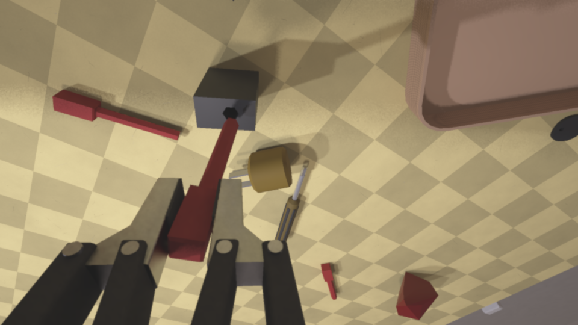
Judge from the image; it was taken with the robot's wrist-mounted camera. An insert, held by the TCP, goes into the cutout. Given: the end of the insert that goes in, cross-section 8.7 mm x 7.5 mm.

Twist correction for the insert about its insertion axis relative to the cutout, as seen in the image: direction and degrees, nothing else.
counterclockwise 8°
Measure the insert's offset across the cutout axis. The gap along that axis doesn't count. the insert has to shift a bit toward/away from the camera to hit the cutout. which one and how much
toward, 1.4 mm
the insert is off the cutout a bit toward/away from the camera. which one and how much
away, 1.4 mm
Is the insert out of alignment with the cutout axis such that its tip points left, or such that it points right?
Right
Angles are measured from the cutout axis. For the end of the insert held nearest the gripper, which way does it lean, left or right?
left
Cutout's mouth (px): (230, 113)
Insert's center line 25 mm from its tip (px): (223, 148)
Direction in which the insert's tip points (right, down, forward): [0.01, -0.61, 0.79]
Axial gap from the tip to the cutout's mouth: 9.1 mm
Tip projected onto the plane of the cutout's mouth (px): (233, 116)
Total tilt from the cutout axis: 4°
